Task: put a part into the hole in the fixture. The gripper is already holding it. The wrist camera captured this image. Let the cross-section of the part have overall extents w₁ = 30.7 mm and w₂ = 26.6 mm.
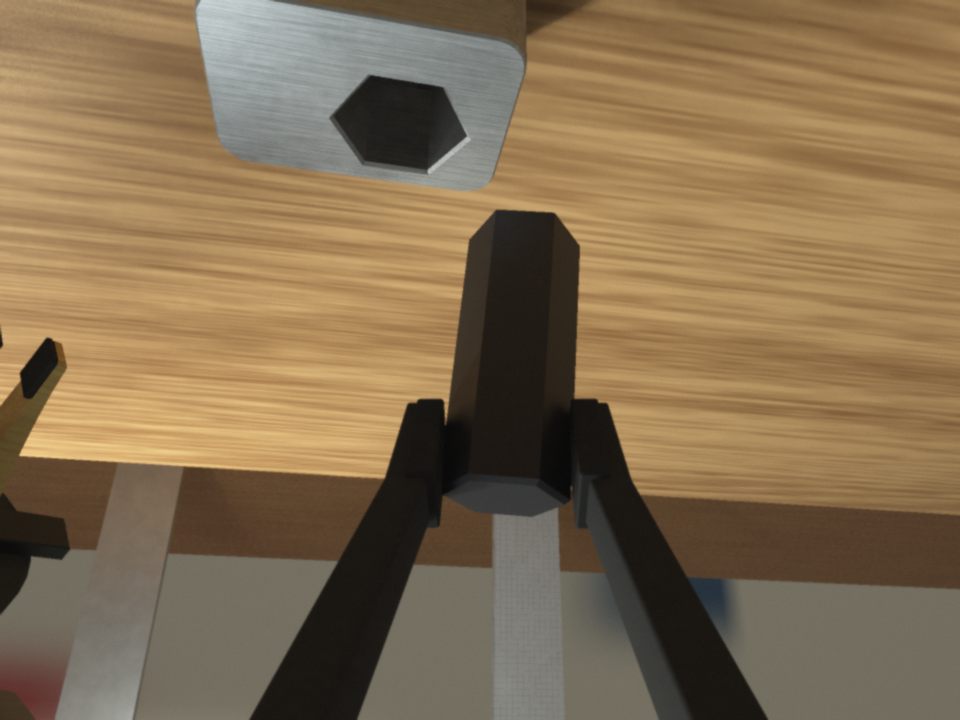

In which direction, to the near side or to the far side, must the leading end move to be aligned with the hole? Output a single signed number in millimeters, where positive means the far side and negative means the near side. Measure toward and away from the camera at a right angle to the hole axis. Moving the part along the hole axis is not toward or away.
-17.7
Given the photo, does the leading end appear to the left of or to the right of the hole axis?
right
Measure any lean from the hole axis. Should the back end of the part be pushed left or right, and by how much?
Right, 5°
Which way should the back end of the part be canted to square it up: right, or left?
It should be canted right.
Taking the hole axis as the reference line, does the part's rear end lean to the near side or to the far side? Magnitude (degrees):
1 degree to the near side
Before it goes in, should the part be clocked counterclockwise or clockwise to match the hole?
clockwise
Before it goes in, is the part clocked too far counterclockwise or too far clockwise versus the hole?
counterclockwise
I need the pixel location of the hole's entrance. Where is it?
x=401, y=128
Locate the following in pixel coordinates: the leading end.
x=524, y=239
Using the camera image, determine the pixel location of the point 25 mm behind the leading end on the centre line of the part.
x=518, y=316
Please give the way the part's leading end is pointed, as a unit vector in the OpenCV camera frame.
[0.09, -0.89, 0.45]
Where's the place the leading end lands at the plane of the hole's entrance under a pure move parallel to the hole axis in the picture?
x=523, y=179
